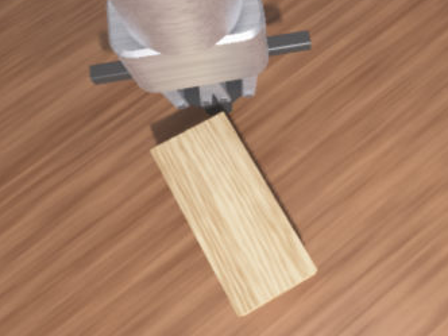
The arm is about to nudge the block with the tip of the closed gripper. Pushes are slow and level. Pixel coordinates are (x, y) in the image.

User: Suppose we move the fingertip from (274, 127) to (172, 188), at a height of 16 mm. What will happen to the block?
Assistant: It slides, and turns counterclockwise by about 55° (seen from above).
